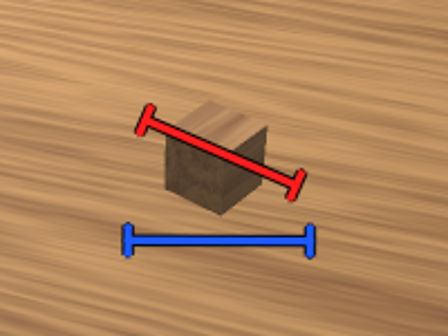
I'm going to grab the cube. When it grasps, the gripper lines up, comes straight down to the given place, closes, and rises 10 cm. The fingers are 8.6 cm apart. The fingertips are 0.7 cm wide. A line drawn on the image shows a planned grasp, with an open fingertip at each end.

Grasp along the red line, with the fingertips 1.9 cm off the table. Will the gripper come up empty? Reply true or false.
false
